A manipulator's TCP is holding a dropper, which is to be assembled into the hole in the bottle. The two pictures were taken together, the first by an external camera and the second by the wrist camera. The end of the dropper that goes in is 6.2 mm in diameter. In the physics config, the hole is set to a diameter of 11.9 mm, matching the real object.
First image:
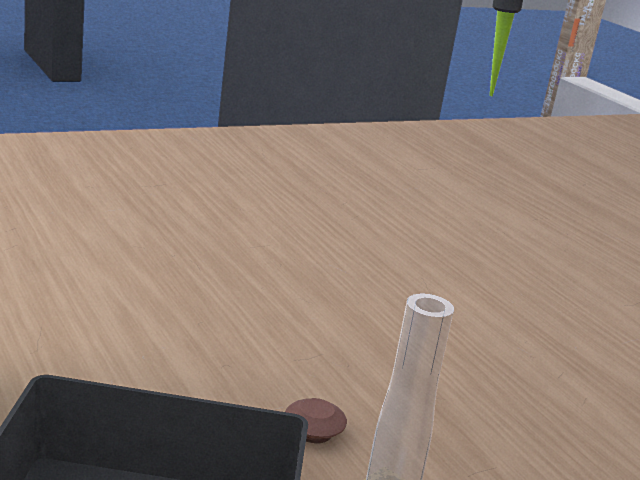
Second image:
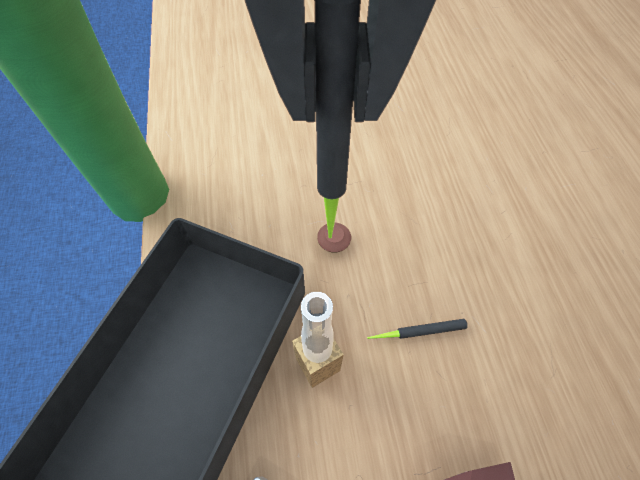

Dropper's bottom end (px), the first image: (491, 95)
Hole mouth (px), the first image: (430, 305)
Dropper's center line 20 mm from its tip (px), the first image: (501, 39)
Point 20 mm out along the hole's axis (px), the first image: (440, 259)
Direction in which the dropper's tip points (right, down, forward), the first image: [-0.11, 0.93, 0.35]
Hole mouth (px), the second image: (316, 306)
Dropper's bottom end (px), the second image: (330, 237)
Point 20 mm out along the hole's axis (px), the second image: (316, 293)
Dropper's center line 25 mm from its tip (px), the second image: (331, 198)
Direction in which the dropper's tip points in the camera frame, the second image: [0.00, 0.54, 0.84]
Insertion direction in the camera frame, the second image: [0.00, 0.49, 0.87]
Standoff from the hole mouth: 85 mm
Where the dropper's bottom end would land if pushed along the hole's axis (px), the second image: (327, 308)
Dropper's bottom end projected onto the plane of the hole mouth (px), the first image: (445, 306)

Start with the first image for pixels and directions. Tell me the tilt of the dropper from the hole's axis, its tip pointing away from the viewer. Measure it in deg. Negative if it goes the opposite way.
-3

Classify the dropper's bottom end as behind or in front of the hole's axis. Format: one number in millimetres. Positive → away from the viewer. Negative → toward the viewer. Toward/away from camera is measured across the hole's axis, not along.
2

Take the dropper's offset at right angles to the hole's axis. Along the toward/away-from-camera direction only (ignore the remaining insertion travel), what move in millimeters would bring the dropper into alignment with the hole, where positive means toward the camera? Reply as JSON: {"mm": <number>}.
{"mm": 2}

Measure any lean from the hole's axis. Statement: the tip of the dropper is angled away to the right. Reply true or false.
true

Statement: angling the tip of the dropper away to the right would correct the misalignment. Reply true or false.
false

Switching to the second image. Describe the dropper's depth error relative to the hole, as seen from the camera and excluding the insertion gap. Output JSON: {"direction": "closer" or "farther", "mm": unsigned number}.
{"direction": "closer", "mm": 1}

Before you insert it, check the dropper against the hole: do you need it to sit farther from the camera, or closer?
Farther
